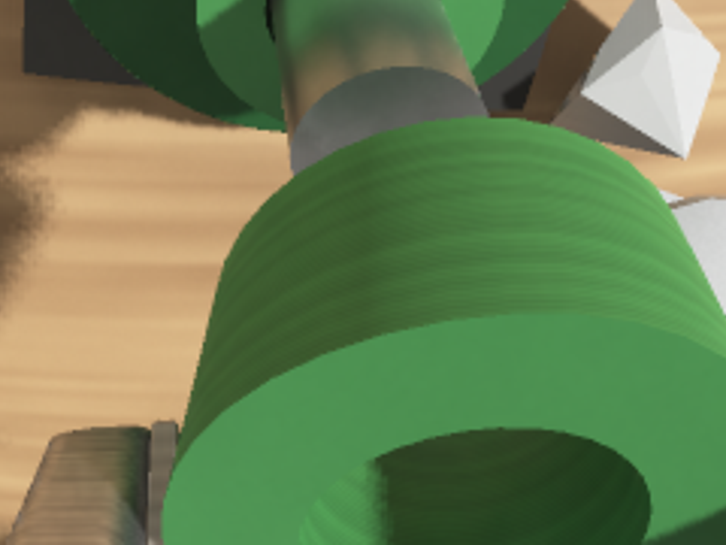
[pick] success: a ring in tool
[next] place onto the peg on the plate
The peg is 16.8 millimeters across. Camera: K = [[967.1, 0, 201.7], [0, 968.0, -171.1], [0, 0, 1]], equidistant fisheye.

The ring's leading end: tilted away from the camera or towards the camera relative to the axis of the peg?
away

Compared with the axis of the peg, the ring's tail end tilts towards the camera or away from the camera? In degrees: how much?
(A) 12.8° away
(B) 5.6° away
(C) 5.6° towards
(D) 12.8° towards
D

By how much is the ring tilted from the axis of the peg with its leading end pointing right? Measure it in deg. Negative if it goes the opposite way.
5.1

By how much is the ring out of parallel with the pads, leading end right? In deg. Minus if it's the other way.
6.9

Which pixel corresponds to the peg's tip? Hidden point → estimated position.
(391, 149)

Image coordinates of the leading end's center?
(454, 324)

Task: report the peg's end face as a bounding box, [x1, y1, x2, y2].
[289, 66, 489, 222]

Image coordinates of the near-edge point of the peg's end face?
(369, 71)

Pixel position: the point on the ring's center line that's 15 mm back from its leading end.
(471, 488)

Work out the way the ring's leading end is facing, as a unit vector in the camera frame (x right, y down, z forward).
[0.15, -0.17, 0.97]

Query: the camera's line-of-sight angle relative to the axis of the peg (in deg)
41.2°

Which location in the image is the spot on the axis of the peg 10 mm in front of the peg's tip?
(413, 233)

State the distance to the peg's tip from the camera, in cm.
8.1 cm

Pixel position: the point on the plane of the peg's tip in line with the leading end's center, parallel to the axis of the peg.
(405, 145)
